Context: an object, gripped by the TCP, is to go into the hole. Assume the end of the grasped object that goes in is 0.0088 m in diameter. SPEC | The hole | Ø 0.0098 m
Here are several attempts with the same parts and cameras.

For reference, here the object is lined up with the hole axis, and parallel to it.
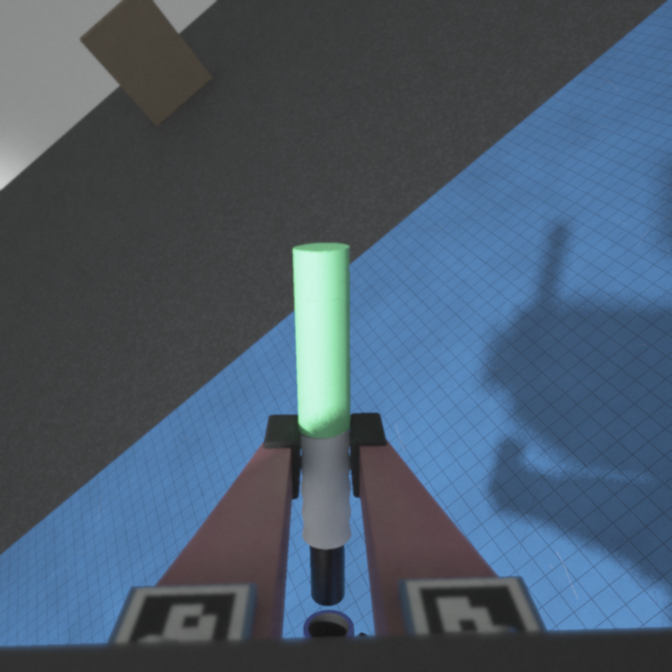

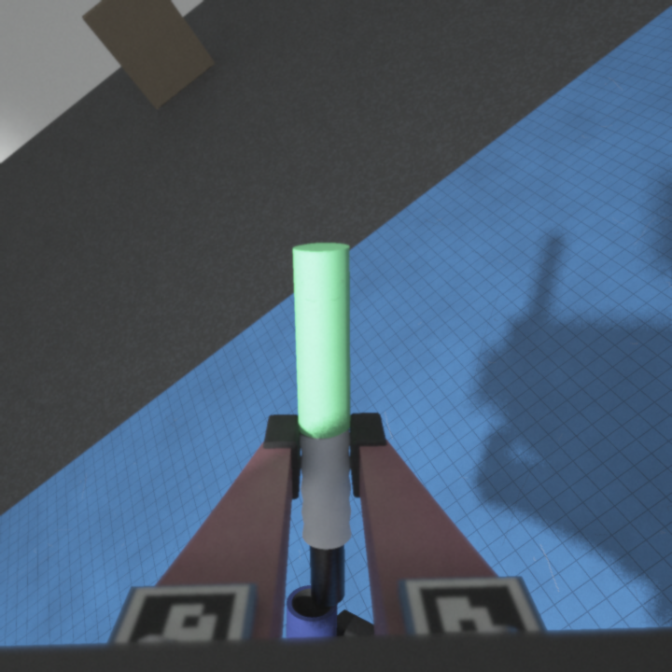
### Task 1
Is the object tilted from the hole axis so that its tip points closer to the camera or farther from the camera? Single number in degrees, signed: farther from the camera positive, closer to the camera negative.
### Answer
-1

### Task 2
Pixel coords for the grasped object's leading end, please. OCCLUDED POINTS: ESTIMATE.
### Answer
x=327, y=594

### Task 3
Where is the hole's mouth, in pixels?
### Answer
x=312, y=602

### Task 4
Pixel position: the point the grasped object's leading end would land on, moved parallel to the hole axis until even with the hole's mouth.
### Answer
x=327, y=607

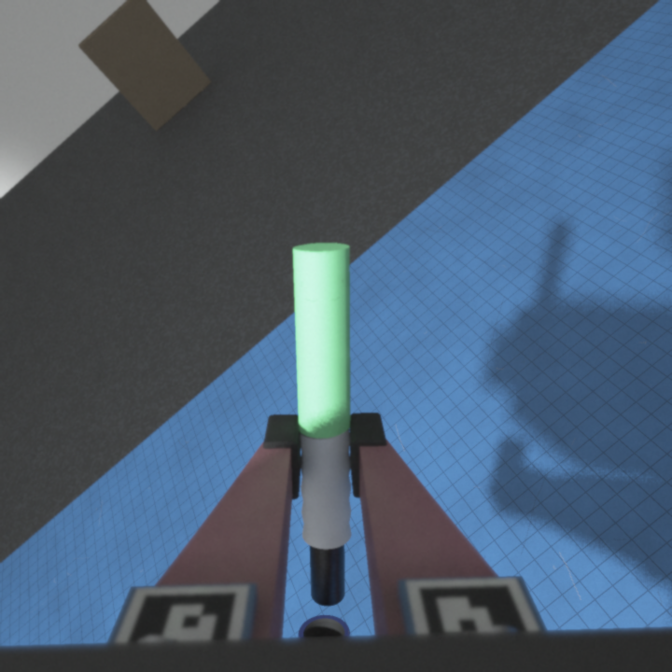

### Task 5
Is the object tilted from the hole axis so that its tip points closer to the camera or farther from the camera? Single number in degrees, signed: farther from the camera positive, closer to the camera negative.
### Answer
0

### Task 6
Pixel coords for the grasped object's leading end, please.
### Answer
x=327, y=594

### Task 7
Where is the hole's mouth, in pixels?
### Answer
x=324, y=633

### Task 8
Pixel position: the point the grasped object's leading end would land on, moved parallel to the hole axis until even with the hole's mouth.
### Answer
x=329, y=625

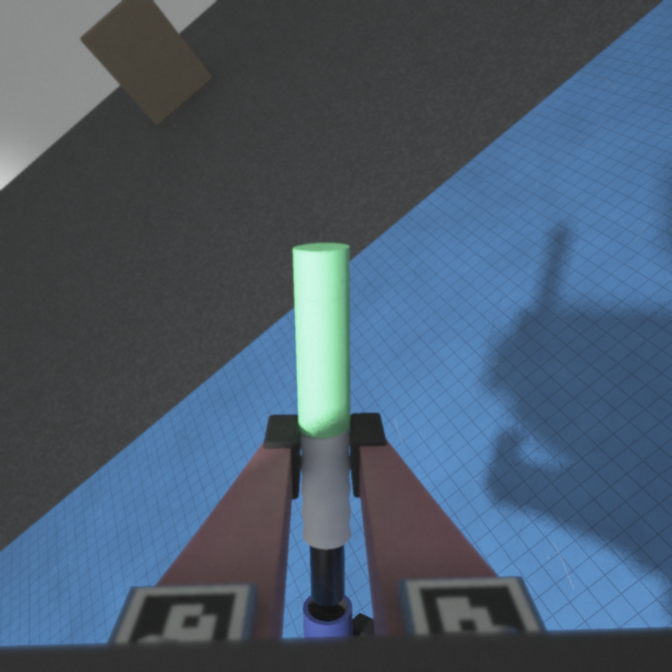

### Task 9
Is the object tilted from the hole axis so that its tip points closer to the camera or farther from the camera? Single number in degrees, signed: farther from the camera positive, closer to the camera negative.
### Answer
0

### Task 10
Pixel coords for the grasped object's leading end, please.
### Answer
x=327, y=594

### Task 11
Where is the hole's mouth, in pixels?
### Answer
x=327, y=606

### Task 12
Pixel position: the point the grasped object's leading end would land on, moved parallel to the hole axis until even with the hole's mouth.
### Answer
x=328, y=621

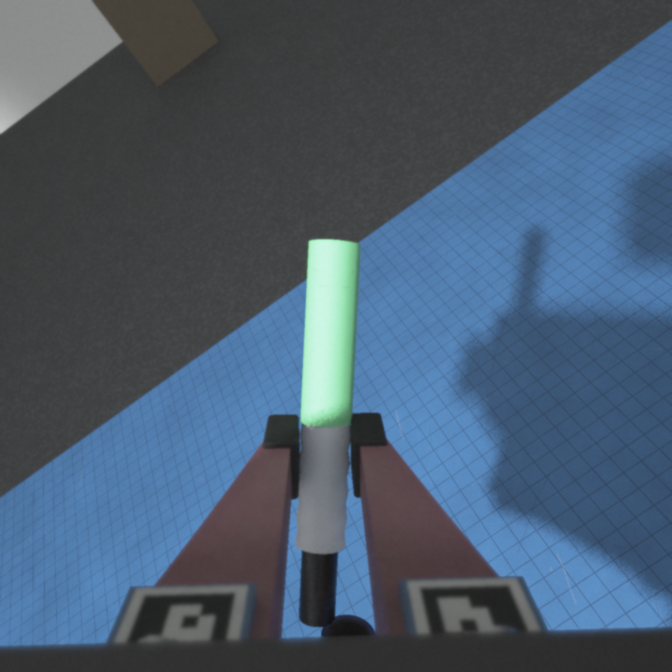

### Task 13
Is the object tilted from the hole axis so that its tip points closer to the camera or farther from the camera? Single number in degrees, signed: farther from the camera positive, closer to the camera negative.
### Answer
-17

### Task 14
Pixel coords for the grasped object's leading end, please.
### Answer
x=316, y=618

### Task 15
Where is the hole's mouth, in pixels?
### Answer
x=348, y=635

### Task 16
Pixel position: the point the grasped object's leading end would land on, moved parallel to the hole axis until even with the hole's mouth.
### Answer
x=315, y=632

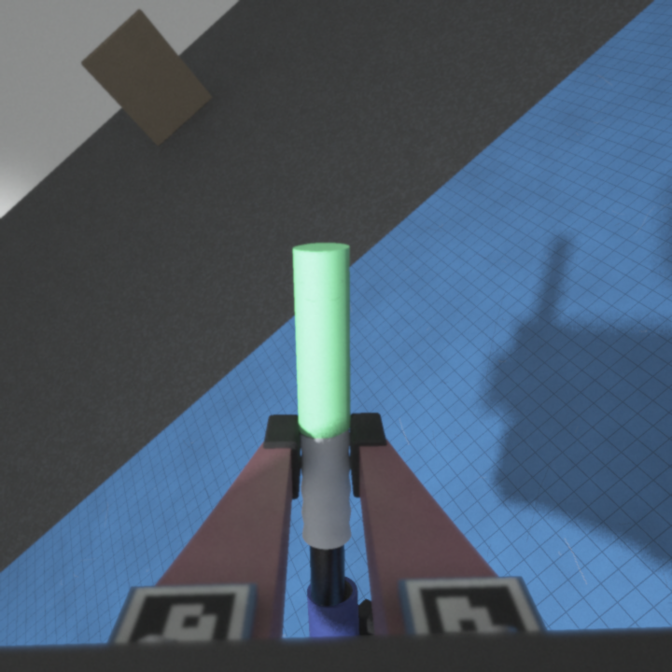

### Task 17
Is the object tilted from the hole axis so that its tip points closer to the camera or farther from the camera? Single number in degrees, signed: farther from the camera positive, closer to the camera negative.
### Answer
2

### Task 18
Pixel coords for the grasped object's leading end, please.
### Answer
x=327, y=594

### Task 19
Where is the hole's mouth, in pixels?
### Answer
x=332, y=590

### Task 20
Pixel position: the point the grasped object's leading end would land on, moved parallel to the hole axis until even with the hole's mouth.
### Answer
x=328, y=598
